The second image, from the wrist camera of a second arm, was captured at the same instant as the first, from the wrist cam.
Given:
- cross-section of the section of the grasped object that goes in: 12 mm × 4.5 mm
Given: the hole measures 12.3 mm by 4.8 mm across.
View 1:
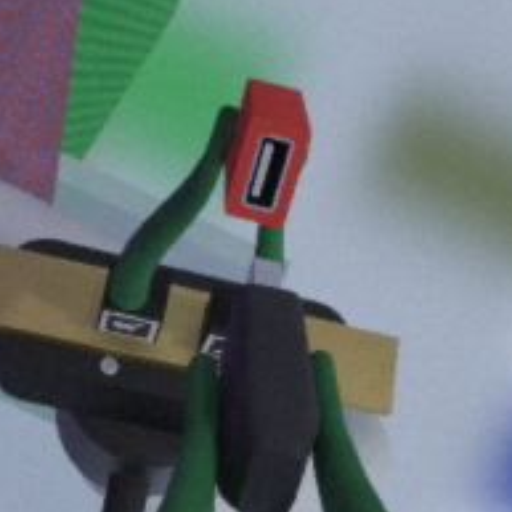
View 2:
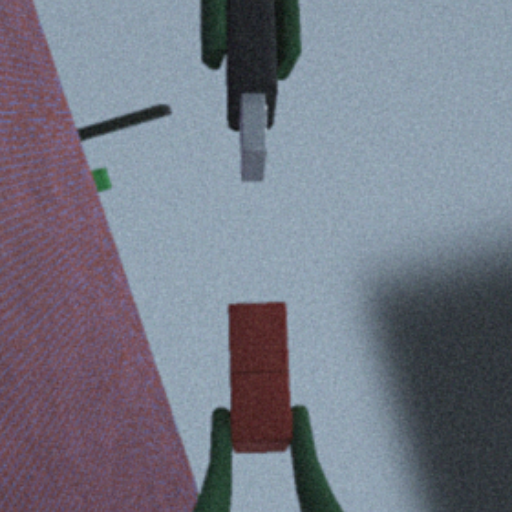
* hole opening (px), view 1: (267, 173)
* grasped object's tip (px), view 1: (257, 294)
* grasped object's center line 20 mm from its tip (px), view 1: (261, 361)
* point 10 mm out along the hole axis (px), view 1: (269, 194)
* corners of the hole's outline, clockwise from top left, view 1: (263, 136), (291, 143), (271, 209), (244, 202)
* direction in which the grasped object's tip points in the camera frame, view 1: [-0.02, -0.46, 0.89]
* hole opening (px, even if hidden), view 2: (256, 317)
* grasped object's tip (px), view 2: (253, 167)
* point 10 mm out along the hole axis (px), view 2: (254, 269)
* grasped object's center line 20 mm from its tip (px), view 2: (250, 75)
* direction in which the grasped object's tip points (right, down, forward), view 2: [0.03, 0.98, -0.21]
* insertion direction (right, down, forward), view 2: [0.03, 0.98, -0.21]
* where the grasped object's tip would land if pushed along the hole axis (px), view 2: (258, 300)
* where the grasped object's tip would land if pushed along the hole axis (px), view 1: (253, 226)
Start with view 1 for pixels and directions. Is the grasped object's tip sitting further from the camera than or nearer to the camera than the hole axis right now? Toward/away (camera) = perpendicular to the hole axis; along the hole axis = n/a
further
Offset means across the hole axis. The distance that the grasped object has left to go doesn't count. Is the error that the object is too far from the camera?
Yes
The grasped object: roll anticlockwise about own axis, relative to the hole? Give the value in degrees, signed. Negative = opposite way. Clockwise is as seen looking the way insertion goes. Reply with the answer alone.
2
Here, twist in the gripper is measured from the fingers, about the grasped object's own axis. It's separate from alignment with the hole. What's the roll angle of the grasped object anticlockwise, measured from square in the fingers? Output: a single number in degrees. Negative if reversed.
-14
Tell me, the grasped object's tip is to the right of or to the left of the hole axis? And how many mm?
3.3 mm left
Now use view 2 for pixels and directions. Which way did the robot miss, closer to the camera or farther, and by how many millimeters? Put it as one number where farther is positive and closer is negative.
-10.0 mm
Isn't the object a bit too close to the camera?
Yes
